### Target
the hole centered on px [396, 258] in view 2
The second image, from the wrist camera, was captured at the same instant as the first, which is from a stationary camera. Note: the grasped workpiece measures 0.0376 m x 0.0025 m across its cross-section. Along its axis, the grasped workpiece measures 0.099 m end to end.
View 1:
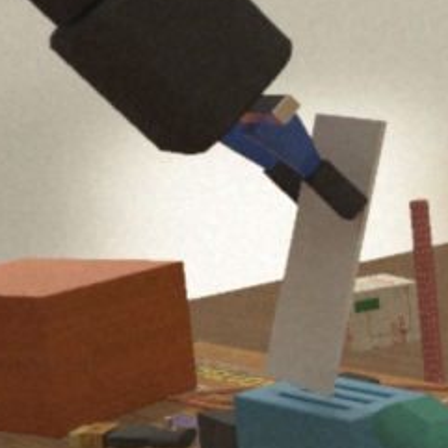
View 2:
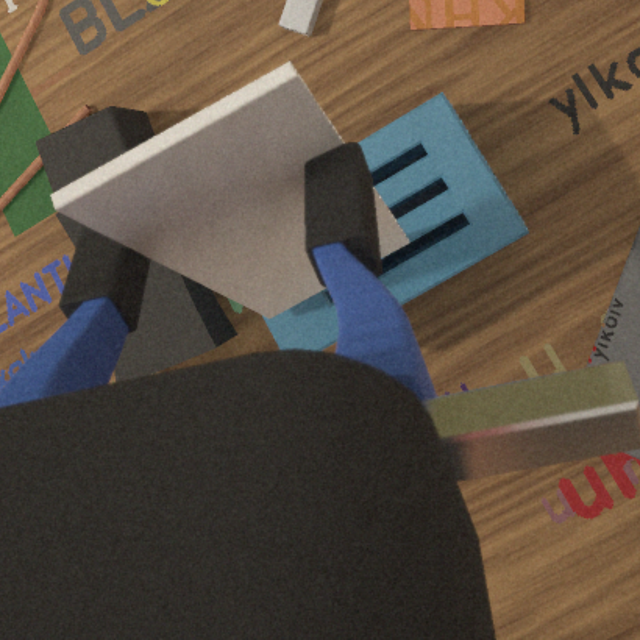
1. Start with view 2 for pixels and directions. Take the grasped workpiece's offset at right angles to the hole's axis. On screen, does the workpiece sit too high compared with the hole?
No
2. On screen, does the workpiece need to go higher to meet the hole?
Yes
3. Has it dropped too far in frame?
Yes
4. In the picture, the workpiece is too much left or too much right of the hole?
Too much left
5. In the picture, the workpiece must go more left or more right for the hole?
More right
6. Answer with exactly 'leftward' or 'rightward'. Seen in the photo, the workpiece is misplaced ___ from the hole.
leftward
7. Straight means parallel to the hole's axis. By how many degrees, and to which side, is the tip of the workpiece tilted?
3° to the right
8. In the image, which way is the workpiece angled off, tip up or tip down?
Tip down
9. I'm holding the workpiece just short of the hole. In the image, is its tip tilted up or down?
Down
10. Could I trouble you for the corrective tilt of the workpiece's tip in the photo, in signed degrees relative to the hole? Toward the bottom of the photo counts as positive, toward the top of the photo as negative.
-17°
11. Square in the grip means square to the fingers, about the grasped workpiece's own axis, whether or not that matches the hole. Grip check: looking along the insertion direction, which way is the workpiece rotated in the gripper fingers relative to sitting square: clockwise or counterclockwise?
Counterclockwise
